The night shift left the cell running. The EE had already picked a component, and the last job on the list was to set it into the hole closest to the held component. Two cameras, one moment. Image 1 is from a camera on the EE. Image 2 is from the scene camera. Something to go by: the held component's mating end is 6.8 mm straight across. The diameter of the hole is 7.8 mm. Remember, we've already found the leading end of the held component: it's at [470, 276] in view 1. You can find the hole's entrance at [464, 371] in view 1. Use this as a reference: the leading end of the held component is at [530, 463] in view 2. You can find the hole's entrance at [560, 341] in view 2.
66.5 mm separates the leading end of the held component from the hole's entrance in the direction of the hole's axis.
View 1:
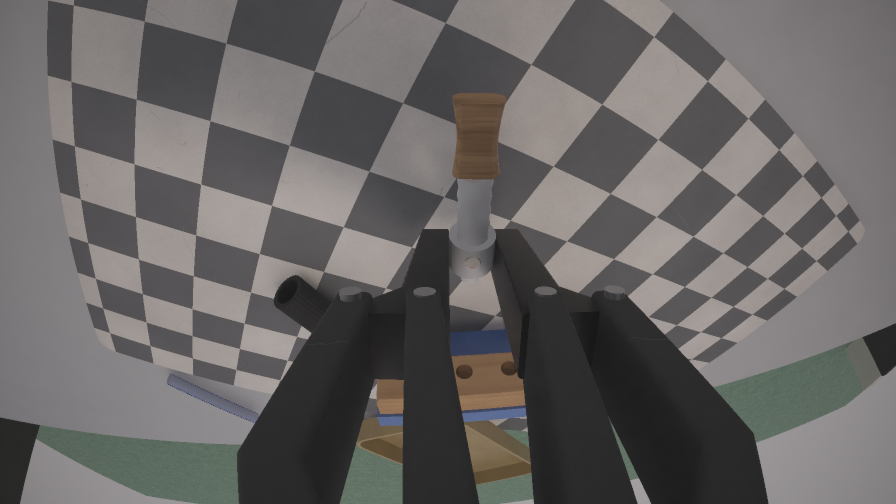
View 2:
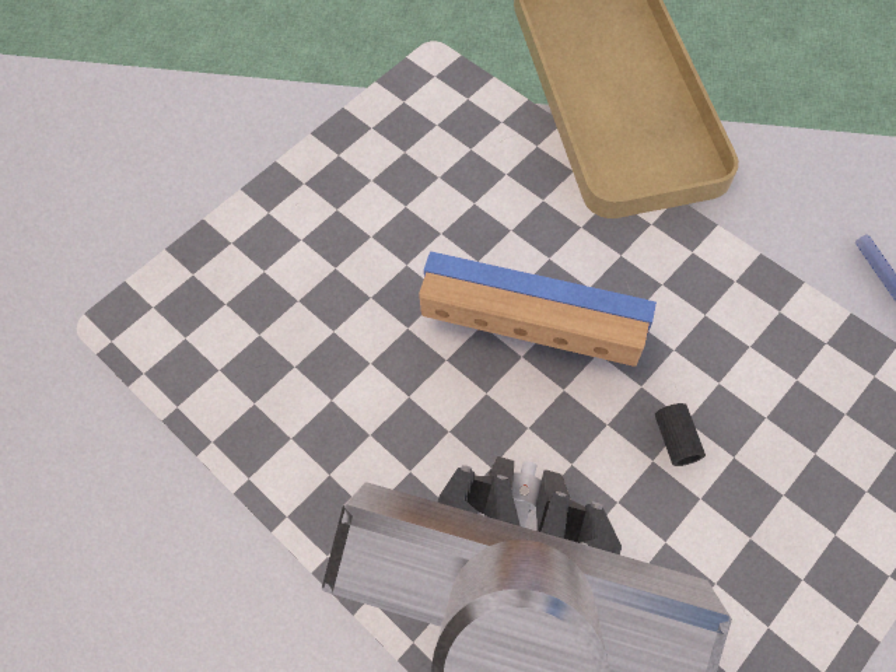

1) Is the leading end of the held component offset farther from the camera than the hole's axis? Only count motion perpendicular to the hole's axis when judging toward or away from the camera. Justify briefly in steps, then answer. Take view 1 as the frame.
View 1: tip at [470, 276], hole at [464, 371]
View 2: tip at [530, 463], hole at [560, 341]
Let g be the gap along the axis, d the offset away from view 1's camera, and s the offset to the right in view 1
s ≈ -0.1 mm
In view 1 it looks 32.2 mm out along the axis: 0.46 g + 0.89 d = 32.2
In view 2 it looks 59.9 mm out along the axis: 0.89 g + 0.45 d - 0.06 s = 59.9
Solving: g = 66.3 mm, d = 1.9 mm
Final answer: Yes
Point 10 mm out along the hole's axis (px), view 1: [464, 361]
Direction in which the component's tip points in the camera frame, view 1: [0.00, 0.68, 0.73]
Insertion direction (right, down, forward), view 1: [0.00, 0.68, 0.73]
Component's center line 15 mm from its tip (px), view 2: [522, 493]
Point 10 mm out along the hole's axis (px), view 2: [556, 358]
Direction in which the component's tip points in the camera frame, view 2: [0.27, -0.86, 0.43]
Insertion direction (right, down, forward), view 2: [0.27, -0.86, 0.43]
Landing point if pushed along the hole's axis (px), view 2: [559, 342]
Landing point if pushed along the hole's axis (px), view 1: [464, 368]
